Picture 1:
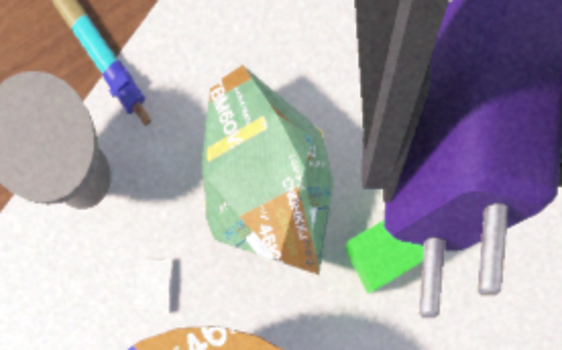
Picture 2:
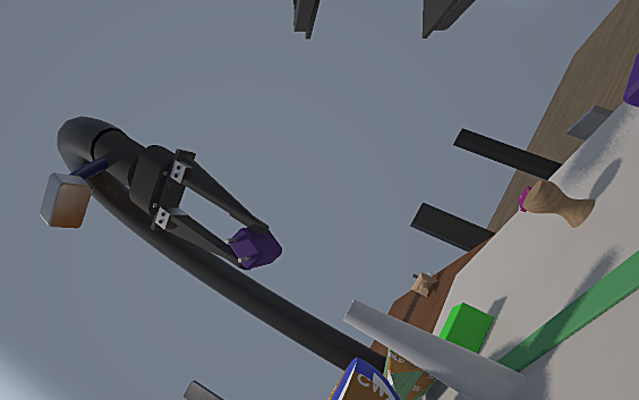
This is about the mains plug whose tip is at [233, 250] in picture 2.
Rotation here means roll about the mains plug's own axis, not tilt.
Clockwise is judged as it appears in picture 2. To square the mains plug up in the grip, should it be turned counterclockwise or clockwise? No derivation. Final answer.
Counterclockwise

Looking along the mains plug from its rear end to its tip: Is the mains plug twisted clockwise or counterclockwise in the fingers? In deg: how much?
Counterclockwise, 23 degrees
